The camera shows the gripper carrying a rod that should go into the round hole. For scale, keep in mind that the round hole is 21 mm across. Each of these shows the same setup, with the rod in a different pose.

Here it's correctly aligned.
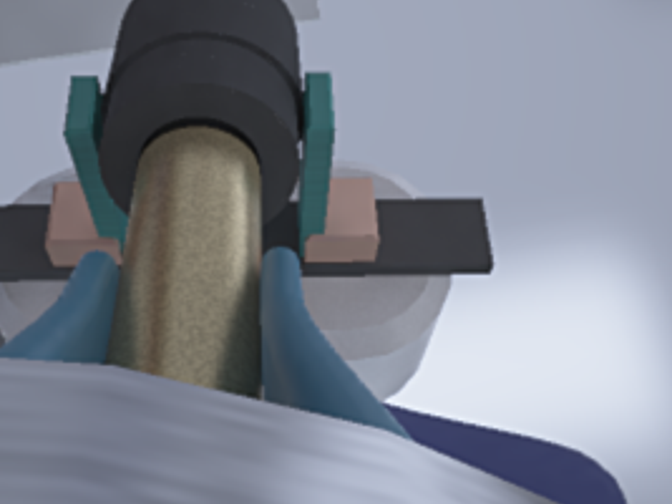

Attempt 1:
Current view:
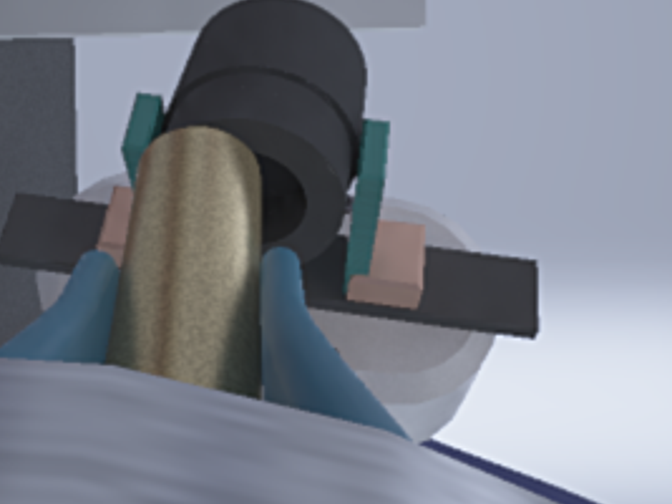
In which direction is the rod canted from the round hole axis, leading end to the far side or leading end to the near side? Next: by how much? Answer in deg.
3° to the far side

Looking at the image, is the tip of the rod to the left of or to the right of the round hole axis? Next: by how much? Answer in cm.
0.91 cm left

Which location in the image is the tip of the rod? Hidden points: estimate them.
(198, 172)

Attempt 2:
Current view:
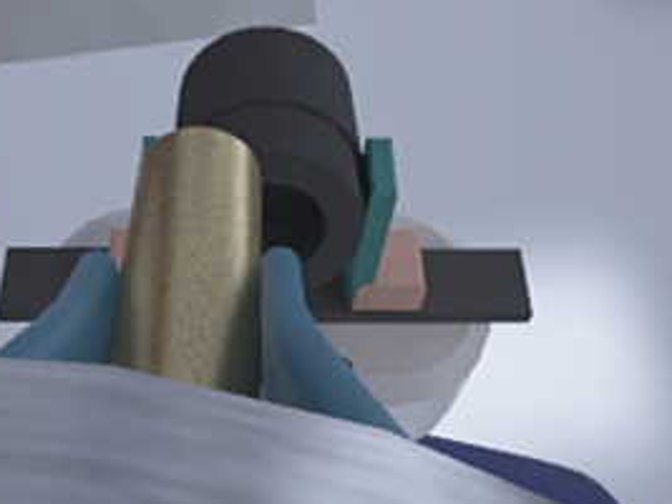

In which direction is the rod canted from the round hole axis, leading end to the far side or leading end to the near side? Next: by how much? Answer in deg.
0°

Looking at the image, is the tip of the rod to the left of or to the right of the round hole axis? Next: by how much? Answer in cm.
1.22 cm left

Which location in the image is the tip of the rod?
(199, 172)

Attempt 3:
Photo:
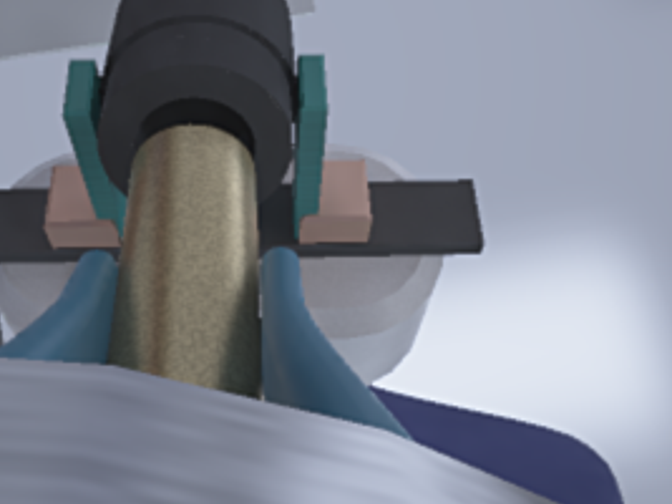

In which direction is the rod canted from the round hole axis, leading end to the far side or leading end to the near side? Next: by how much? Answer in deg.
1° to the near side

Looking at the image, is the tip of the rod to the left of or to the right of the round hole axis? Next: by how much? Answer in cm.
0.01 cm left

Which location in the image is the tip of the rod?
(193, 169)

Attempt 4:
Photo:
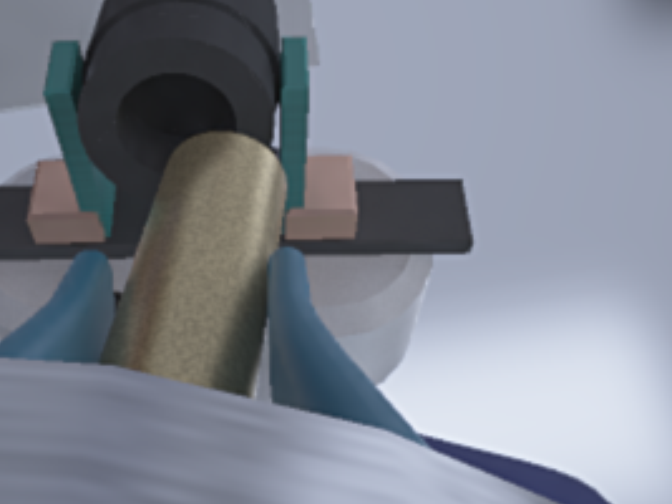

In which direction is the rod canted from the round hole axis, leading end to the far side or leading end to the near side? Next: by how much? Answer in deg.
1° to the near side

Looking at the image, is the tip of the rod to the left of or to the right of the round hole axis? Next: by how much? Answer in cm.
0.94 cm right

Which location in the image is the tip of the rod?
(226, 178)

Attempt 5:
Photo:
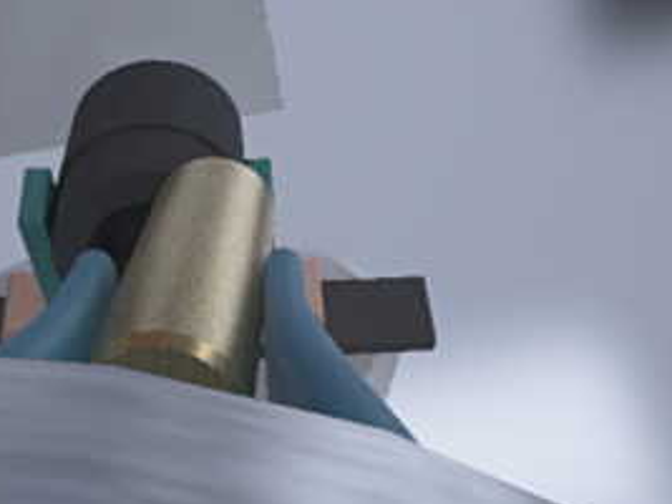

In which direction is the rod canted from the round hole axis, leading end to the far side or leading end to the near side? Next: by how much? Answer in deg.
11° to the far side

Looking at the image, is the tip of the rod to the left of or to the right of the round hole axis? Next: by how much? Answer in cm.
1.18 cm right

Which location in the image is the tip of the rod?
(216, 211)
